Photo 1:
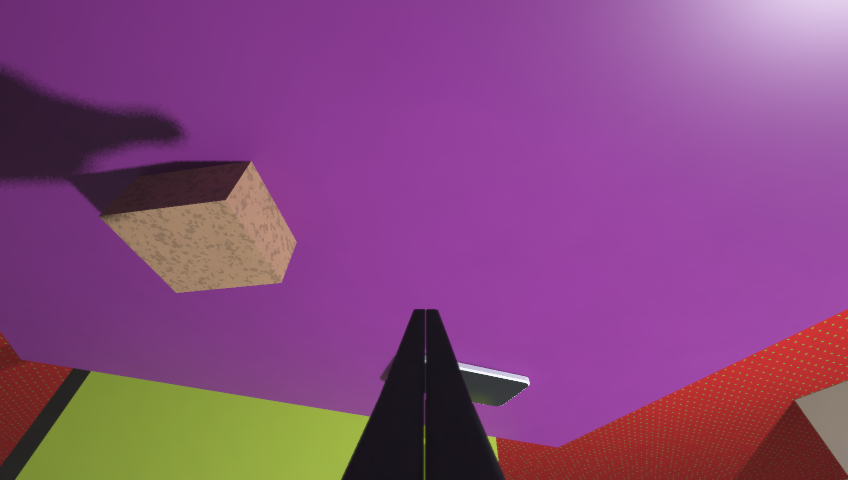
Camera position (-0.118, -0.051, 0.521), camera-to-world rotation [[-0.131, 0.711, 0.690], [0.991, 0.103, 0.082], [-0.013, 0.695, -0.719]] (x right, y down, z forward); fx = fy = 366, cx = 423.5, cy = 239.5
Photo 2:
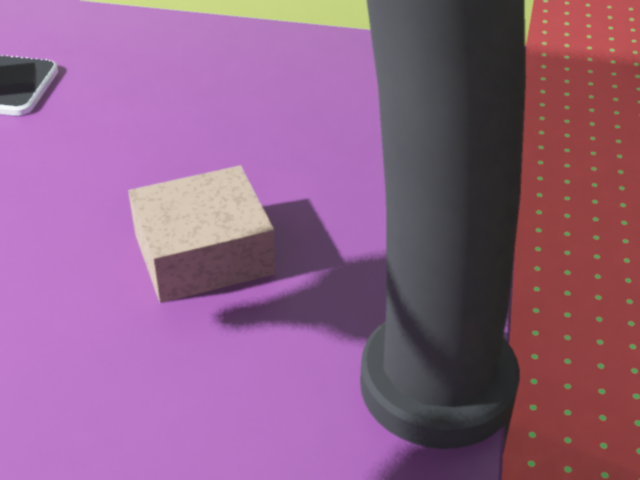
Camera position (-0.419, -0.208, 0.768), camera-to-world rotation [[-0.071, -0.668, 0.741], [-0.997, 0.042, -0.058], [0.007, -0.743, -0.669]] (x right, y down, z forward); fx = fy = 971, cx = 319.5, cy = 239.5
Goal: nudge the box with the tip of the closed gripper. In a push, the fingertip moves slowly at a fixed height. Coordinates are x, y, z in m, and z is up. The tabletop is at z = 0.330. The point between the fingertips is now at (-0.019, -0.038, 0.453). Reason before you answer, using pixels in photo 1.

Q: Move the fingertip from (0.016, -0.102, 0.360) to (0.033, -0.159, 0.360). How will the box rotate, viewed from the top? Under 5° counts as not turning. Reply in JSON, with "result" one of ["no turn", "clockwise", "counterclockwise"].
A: Center of mass: (211, 231)
Path: (305, 200) to (207, 212)
Looking along the push, its line passes 0.022 m right of the center of mass.
Pushing on the right turns it counterclockwise.
Answer: {"result": "counterclockwise"}
